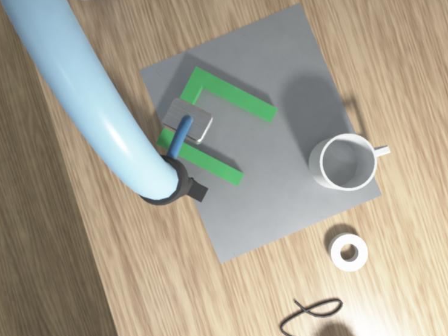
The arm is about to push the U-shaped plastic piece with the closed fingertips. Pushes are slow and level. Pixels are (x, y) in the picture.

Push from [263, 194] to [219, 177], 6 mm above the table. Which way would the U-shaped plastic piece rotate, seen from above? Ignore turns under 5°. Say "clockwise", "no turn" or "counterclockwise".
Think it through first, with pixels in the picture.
In the picture, it goes mostly left.
The center of mass is at [208, 122].
The push's line passes below the center of mass.
Pushing left, below the center of mass, turns it clockwise.
Answer: clockwise
